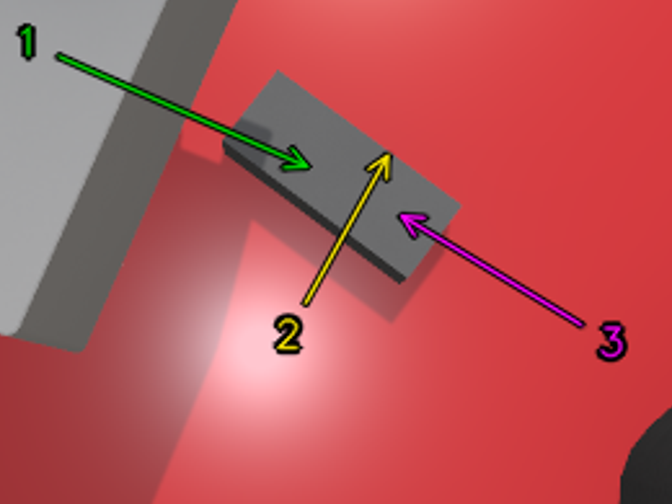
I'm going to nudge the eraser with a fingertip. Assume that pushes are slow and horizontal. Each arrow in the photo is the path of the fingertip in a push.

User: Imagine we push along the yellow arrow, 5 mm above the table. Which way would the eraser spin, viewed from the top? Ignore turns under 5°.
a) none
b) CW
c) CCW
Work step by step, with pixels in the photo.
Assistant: The push goes from (305, 303) to (387, 156).
In the photo, it goes mostly up.
The center of mass is at (339, 178).
The push's line passes right of the center of mass.
Pushing up, right of the center of mass, turns it counterclockwise.
Answer: c
